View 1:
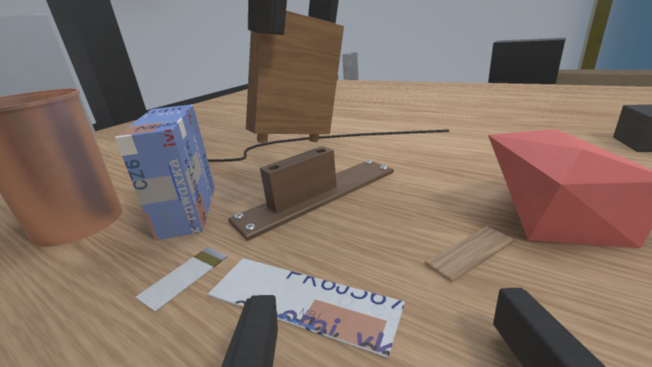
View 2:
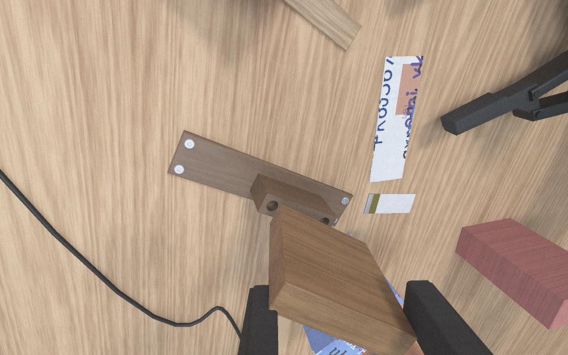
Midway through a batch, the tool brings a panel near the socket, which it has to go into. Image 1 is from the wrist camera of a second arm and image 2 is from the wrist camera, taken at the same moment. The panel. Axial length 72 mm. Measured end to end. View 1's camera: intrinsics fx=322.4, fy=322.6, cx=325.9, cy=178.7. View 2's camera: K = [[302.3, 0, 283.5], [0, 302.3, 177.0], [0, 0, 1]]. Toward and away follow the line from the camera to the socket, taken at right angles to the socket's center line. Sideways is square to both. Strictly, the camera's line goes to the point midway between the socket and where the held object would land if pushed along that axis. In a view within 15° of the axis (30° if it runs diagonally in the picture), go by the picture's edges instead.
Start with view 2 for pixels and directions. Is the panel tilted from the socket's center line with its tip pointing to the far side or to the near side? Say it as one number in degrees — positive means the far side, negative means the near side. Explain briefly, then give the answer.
Tip at [316, 227]
50 mm back along its center line: [333, 284]
If it were straight, that would be at [358, 293]
The difference has a component of 17.2 px to the near side
At about 1.59 px/mm, that's 17.2 / 1.59 = 10.8 mm
Its rear end leans asin(10.8 / 50) = 12° that way, so its tip points to the far side
So: 12
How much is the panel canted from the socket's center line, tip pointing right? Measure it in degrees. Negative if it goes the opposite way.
8
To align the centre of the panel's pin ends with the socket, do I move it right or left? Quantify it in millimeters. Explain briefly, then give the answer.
Tip at [316, 227], socket at [299, 214]
Gap along the axis ≈ 13.9 mm
Pushed straight in, it lands at [308, 215]
Its miss has a component of 7.7 px right
Scale that way ≈ 1.65 px/mm
Offset = 7.7 / 1.65 = 4.7 mm
So: Left, 4.7 mm
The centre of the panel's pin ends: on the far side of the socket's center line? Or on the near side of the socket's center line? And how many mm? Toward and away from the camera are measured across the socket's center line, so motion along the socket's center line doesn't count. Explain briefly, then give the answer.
View 2: tip at [316, 227], socket at [299, 214]
View 1: tip at [289, 141], socket at [298, 158]
Let g be the gap along the axis, d the offset away from view 2's camera, and s the offset to the right in view 2
s ≈ 4.7 mm
In view 2 it looks 11.3 mm out along the axis: 0.6 g + 0.8 d - 0.02 s = 11.3
In view 1 it looks 11.3 mm out along the axis: 0.93 g + 0.03 d - 0.37 s = 11.3
Solving: g = 13.9 mm, d = 3.8 mm
So: Far side, 3.8 mm
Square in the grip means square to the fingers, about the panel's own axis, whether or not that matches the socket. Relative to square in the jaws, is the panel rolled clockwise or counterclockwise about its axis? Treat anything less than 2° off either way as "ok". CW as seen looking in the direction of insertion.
Clockwise
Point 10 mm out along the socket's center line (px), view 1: [296, 144]
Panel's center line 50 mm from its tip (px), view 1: [297, 57]
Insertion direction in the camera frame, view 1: [0.08, 0.90, 0.44]
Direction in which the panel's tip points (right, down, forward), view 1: [-0.13, 0.95, 0.29]
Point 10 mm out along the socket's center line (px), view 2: [304, 223]
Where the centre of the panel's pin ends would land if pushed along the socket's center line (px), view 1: [292, 161]
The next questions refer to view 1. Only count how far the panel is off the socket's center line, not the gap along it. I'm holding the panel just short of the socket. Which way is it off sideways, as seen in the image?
Left.
